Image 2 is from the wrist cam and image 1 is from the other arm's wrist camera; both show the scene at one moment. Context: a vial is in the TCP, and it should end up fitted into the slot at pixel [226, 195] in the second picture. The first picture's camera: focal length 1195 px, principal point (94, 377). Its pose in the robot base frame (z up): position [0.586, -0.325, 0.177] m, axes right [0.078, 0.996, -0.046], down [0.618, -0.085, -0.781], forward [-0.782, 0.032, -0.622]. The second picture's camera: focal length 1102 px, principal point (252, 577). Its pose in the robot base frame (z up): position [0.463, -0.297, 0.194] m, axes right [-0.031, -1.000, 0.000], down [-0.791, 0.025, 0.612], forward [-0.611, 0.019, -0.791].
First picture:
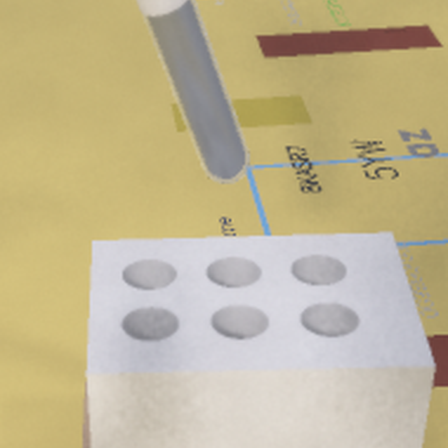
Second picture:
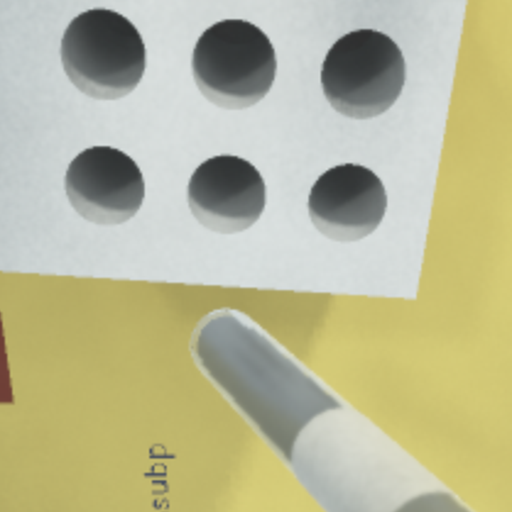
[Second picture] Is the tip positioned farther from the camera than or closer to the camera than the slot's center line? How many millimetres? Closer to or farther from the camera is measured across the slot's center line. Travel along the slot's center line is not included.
Farther, 13 mm
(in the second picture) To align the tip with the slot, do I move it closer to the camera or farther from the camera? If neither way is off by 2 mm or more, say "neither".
Closer
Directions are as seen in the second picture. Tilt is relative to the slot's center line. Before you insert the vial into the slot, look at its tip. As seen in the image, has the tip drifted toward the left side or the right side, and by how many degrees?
The left side, 18 degrees
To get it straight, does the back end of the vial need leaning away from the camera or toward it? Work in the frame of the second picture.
Away from the camera
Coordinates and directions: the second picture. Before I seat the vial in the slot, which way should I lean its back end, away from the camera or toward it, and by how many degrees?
Away from the camera, by 9 degrees.
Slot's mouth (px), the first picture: (233, 272)
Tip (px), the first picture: (232, 177)
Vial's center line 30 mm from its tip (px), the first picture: (177, 32)
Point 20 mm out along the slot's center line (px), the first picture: (237, 166)
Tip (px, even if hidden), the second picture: (215, 335)
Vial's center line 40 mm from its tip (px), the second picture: (352, 469)
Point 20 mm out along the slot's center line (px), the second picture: (223, 260)
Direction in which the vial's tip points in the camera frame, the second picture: [-0.32, -0.47, 0.82]
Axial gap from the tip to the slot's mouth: 11 mm
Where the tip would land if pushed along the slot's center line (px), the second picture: (218, 297)
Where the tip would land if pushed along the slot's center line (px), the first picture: (230, 232)
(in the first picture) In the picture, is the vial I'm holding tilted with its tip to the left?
No
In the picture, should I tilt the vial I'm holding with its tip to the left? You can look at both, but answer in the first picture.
Yes
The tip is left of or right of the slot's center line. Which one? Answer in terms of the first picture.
Left
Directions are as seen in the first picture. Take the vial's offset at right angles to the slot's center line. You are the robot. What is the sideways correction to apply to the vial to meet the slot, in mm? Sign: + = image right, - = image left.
+1 mm
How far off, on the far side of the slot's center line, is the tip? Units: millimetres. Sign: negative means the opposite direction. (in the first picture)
13
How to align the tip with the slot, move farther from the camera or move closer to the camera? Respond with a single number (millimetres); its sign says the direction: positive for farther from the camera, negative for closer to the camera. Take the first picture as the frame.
-13
